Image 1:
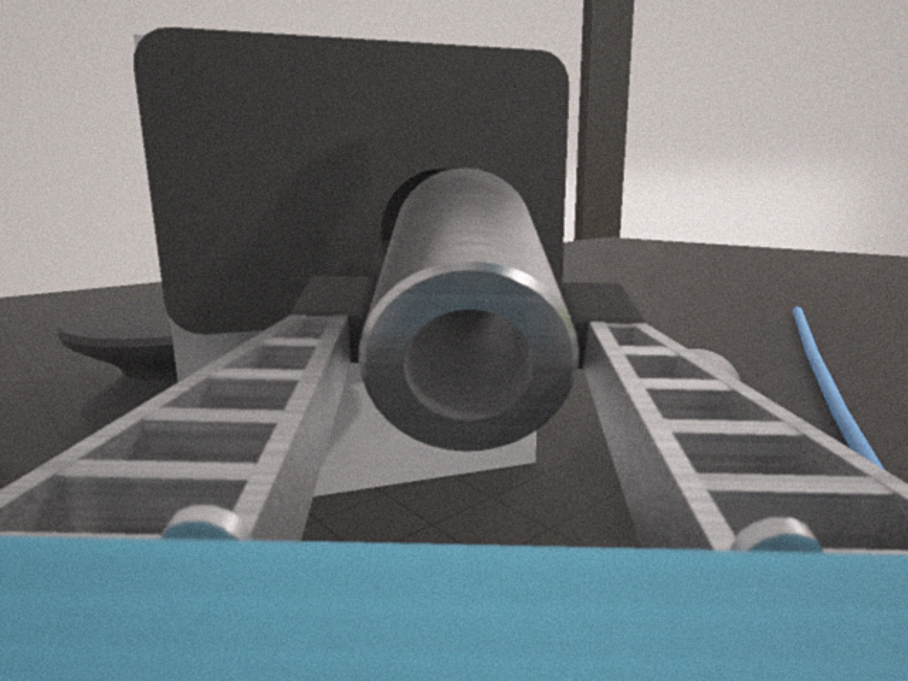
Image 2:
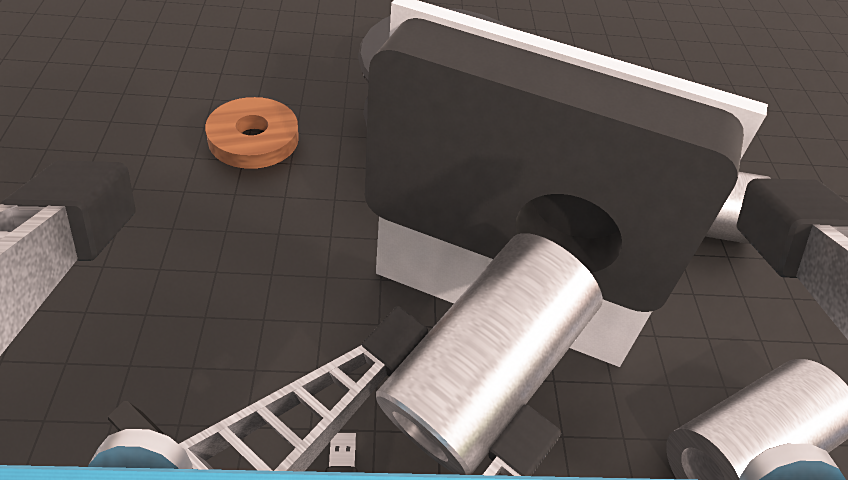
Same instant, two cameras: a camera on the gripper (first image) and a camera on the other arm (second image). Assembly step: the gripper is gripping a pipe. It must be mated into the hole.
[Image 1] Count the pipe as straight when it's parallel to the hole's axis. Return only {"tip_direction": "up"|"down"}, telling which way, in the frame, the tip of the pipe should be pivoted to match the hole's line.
{"tip_direction": "down"}

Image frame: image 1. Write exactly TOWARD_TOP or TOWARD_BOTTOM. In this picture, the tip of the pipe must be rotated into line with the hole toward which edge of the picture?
TOWARD_BOTTOM

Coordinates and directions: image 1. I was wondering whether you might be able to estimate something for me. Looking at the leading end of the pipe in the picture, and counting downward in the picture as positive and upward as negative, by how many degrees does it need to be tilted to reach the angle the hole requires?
+17.3°

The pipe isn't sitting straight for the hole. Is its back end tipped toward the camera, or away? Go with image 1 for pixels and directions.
Toward
